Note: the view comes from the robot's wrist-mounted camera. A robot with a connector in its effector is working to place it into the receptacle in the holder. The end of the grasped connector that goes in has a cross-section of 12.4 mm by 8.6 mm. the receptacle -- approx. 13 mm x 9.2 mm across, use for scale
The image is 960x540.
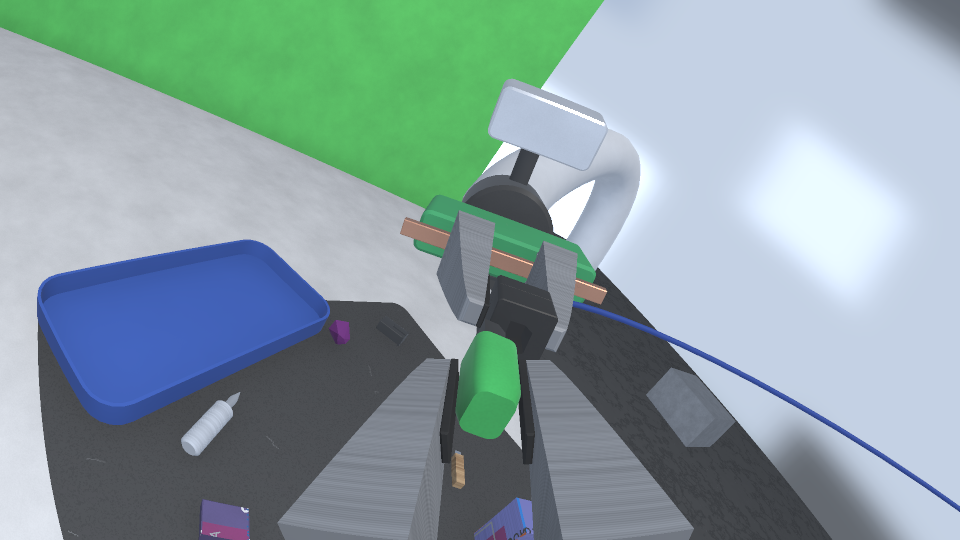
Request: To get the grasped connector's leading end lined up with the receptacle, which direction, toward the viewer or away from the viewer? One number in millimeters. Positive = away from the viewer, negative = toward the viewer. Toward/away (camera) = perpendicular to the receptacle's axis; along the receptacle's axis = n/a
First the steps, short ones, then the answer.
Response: Tip at (488, 337), receptacle at (515, 339)
Gap along the axis ≈ 4.8 mm
Pushed straight in, it lands at (488, 331)
Its miss has a component of 9.8 px toward the viewer
Scale that way ≈ 2.45 px/mm
Offset = 9.8 / 2.45 = 4.0 mm
Final answer: 4.0
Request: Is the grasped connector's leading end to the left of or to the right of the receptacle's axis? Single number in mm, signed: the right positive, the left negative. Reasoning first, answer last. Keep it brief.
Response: Tip at (488, 337), receptacle at (515, 339)
Gap along the axis ≈ 4.8 mm
Pushed straight in, it lands at (488, 331)
Its miss has a component of 26.8 px to the left
Scale that way ≈ 2.79 px/mm
Offset = 26.8 / 2.79 = 9.6 mm
Final answer: -9.6
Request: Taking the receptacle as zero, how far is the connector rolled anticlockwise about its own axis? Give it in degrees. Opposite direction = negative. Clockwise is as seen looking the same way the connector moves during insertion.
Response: -5
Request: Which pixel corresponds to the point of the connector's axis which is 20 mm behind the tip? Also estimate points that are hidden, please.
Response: (488, 368)
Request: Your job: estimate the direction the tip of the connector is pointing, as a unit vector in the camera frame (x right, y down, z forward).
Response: [0.02, -0.33, 0.94]
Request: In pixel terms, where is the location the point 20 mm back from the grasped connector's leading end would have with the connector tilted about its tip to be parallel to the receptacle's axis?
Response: (488, 368)
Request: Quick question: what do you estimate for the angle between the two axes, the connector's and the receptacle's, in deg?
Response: 0°
